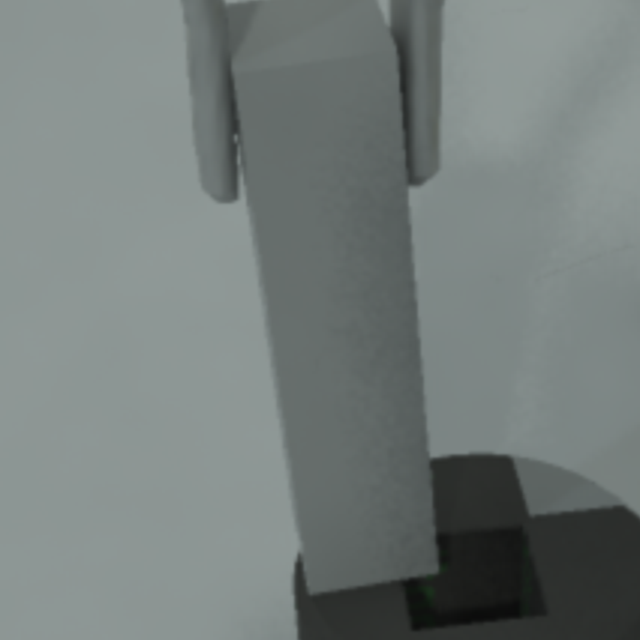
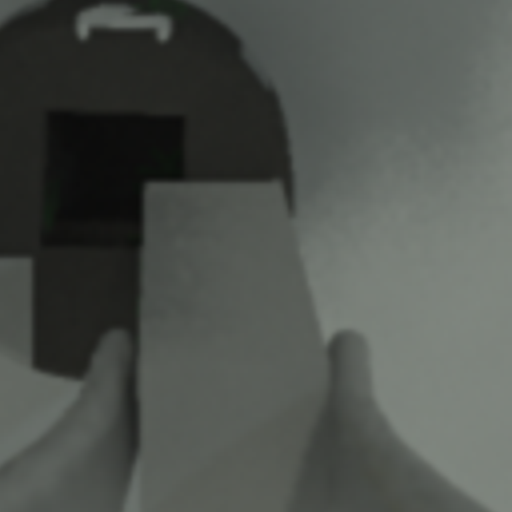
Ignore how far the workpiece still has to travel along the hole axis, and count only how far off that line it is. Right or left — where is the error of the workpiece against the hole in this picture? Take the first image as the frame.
Left
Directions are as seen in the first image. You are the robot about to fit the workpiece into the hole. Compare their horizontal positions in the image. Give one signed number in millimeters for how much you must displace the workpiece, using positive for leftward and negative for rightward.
-12 mm
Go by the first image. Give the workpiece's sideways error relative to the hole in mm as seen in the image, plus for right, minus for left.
-12 mm
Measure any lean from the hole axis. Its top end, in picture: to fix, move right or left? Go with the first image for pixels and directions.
right
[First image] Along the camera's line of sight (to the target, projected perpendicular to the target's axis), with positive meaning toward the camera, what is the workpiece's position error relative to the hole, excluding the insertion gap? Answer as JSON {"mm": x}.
{"mm": -6}
